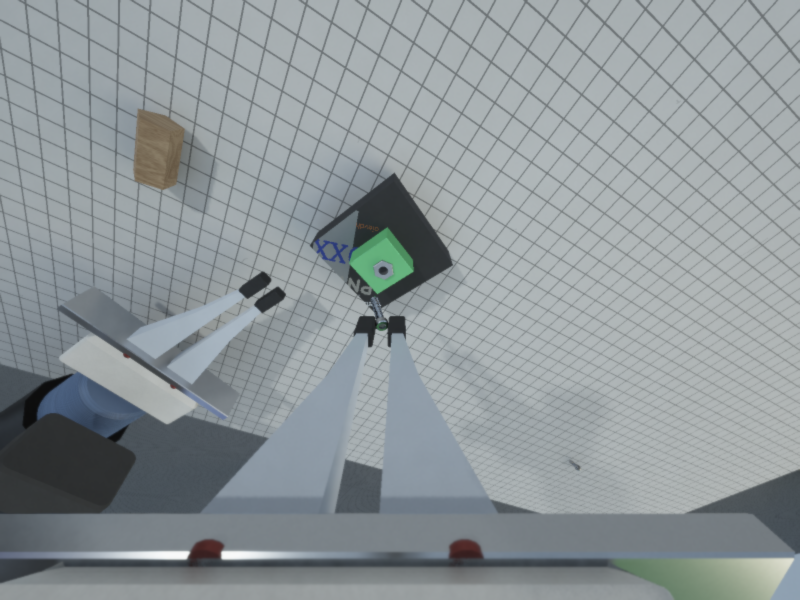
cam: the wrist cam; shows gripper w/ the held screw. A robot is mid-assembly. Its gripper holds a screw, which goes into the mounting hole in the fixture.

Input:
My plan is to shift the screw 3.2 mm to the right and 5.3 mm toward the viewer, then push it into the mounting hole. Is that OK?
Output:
Not yet. Swing the screw's back end 14° to the left, pivoting on its tip. Then make that move, and slide it straight in.
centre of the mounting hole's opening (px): (383, 270)
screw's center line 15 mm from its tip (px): (379, 317)
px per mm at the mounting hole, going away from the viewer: 1.6
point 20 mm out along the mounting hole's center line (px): (381, 290)
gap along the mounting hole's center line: 21.5 mm
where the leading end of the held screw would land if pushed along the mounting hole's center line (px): (376, 278)
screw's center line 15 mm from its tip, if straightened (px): (372, 317)
